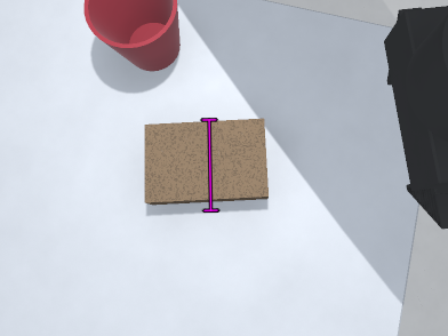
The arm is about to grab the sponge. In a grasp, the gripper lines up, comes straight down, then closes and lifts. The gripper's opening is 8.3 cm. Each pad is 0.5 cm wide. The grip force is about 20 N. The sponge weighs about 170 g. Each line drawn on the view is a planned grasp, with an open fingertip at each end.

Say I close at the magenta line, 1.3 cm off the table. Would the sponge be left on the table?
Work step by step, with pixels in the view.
Open fingertips: [209, 119] and [210, 210]
Way in: clear.
The fingers overlap it by 1.6 cm from their tips.
Width at the pads: 6.8 cm
Once gripped, the pads press on it head-on.
Weight: about 170 g
Center of mass: [207, 162], 0.3 cm horizontally from the middle of where it's gripped
The pads can hold that.
Answer: No.
